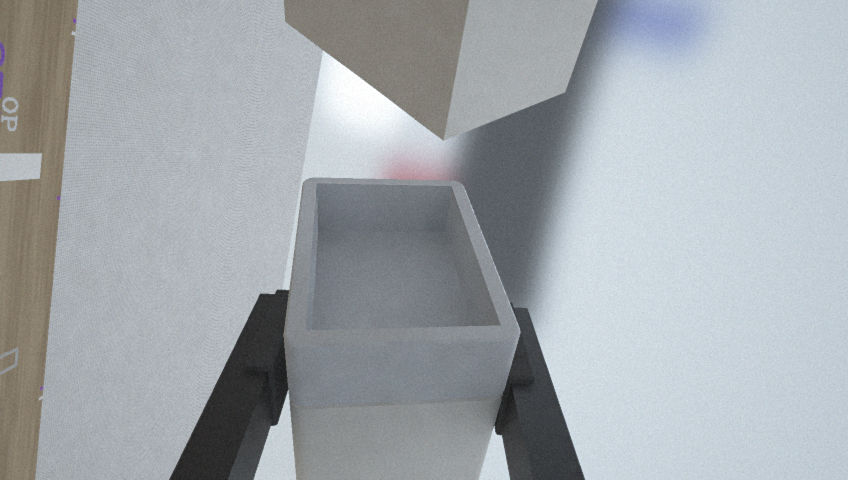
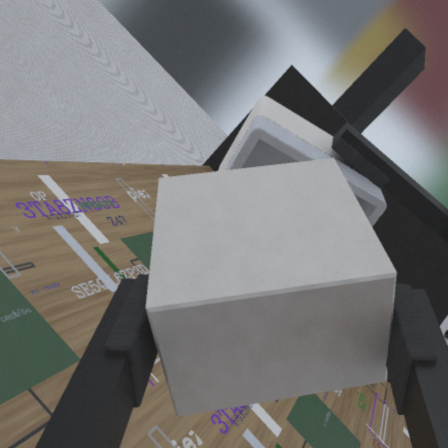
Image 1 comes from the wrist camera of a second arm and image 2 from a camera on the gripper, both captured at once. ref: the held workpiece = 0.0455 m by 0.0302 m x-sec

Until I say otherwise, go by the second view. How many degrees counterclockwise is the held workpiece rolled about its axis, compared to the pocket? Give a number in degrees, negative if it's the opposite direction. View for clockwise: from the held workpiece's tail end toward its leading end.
35

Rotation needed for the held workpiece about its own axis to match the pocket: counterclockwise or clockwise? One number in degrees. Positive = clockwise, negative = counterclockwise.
35

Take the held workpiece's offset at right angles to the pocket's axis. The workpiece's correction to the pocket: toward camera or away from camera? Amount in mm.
Away from camera, 12 mm.

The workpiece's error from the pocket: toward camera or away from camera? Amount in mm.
Toward camera, 12 mm.

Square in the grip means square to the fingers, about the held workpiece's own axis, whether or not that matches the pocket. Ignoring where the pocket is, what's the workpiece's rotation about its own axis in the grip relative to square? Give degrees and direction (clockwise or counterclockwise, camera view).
6° counterclockwise

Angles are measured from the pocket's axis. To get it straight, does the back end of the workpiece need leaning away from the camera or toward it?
Toward the camera

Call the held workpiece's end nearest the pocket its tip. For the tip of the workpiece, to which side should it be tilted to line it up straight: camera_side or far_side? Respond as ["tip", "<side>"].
["tip", "far_side"]
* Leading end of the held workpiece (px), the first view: (420, 58)
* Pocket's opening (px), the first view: (393, 242)
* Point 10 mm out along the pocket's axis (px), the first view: (397, 197)
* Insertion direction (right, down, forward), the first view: [-0.10, 0.81, 0.57]
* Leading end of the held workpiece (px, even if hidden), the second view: (253, 216)
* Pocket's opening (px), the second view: (295, 210)
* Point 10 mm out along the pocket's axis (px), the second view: (295, 223)
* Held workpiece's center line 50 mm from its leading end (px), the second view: (279, 346)
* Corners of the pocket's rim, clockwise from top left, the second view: (259, 138), (377, 207), (327, 272), (214, 213)
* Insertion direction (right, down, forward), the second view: [-0.01, -0.49, 0.87]
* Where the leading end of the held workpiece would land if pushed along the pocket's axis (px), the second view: (258, 175)
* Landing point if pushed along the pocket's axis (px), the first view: (408, 198)
